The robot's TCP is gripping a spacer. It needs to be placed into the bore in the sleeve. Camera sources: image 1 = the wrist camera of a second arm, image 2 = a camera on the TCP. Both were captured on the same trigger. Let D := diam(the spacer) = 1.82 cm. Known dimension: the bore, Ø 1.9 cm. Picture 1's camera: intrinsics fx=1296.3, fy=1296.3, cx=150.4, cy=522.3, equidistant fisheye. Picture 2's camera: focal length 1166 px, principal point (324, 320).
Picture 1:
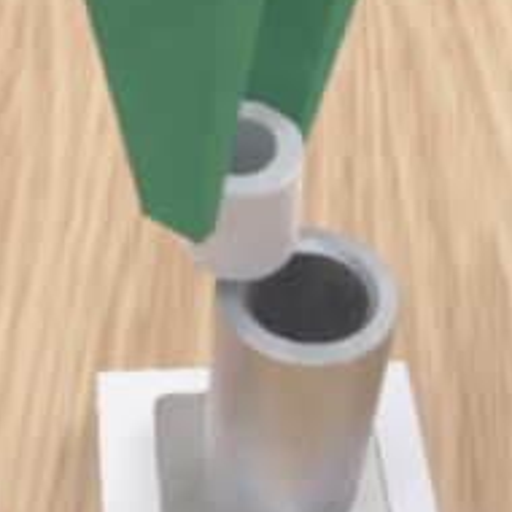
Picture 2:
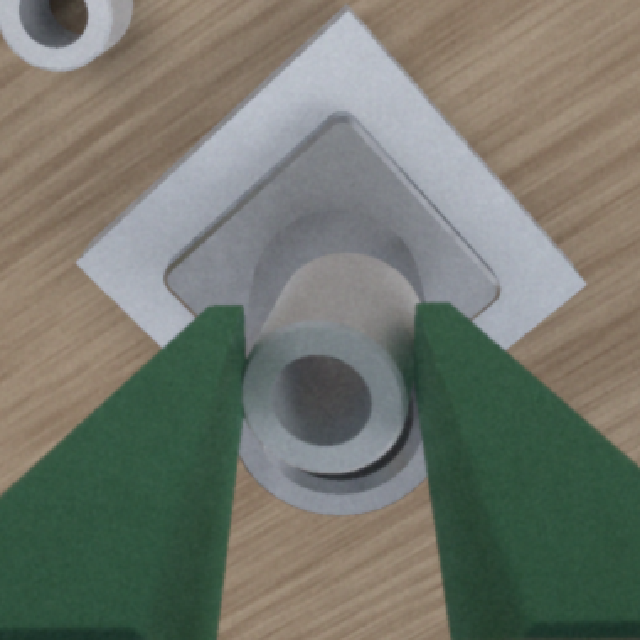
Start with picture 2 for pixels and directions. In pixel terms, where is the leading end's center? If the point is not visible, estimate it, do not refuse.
(349, 322)

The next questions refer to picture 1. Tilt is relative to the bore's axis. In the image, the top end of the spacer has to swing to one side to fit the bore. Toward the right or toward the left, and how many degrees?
Toward the right, 2°

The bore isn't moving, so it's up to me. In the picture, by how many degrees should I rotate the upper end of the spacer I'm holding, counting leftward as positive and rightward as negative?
-2°

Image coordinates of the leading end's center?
(238, 232)

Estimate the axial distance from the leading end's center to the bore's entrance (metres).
0.003

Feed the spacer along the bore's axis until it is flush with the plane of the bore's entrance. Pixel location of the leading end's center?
(238, 243)

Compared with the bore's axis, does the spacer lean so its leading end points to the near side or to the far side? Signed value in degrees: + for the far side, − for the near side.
+10

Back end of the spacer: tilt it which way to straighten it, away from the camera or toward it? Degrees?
Away from the camera, 10°

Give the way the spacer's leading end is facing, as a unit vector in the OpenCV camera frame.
[0.05, 0.38, 0.92]

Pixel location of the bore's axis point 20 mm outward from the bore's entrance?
(322, 195)

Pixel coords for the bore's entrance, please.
(308, 290)

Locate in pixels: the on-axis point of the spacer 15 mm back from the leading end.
(239, 172)

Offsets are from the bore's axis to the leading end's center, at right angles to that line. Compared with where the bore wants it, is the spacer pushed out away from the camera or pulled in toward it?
Pushed out

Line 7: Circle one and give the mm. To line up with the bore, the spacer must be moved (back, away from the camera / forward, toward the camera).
Forward, toward the camera, 8 mm

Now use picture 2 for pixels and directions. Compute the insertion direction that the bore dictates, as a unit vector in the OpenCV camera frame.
[0.00, -0.34, 0.94]

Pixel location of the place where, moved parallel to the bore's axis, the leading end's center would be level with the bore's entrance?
(349, 315)

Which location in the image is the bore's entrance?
(340, 419)

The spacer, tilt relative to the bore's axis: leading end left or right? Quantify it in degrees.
10° right

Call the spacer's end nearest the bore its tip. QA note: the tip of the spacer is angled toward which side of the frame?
Right

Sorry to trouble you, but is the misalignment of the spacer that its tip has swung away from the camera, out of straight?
No
